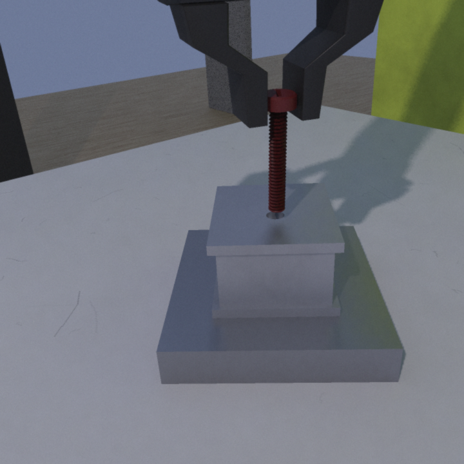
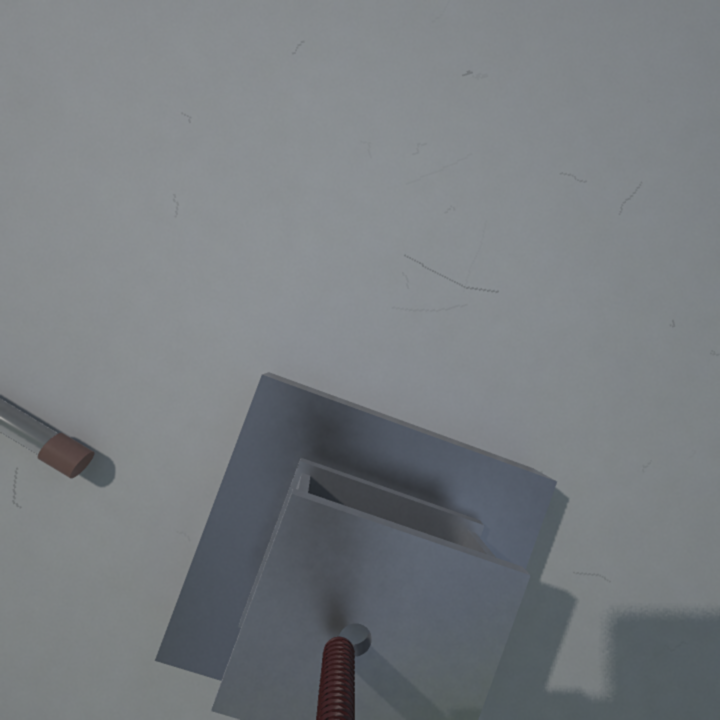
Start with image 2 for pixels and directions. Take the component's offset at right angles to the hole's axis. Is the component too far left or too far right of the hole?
left
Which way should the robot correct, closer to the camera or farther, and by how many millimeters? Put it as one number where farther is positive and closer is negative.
+1.3 mm
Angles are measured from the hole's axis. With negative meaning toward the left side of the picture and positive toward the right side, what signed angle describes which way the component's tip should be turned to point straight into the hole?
-4°
